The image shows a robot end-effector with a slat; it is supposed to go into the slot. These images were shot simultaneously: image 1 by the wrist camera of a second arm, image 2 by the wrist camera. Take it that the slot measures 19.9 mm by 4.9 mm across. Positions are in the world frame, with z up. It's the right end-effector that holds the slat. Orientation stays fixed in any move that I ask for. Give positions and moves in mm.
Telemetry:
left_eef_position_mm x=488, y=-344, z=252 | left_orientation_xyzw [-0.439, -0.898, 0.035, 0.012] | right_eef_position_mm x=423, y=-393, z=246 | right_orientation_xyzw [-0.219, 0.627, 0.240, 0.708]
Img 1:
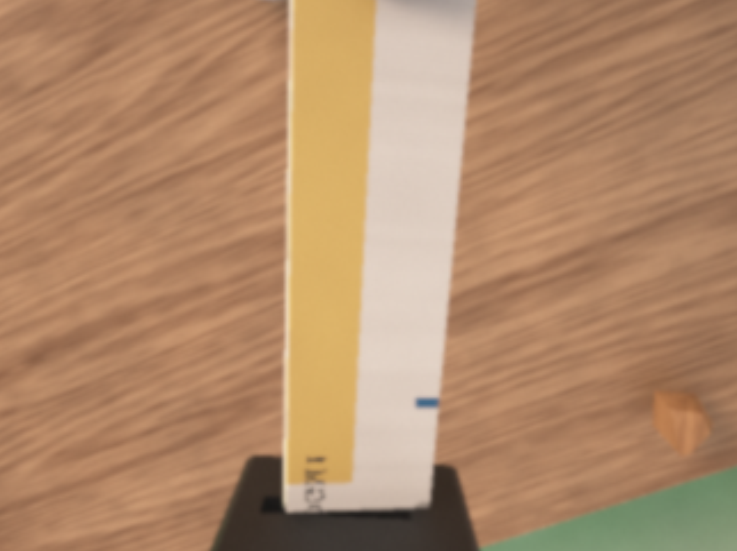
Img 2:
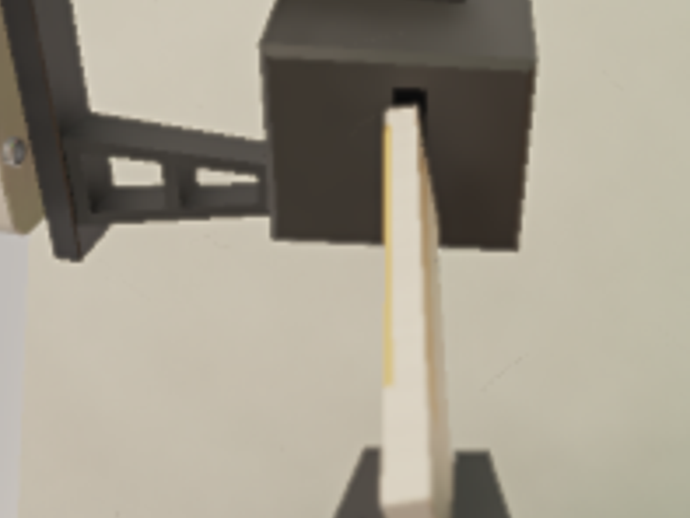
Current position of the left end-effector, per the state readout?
x=488, y=-344, z=252
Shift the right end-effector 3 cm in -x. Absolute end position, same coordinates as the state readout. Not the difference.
x=393, y=-393, z=246
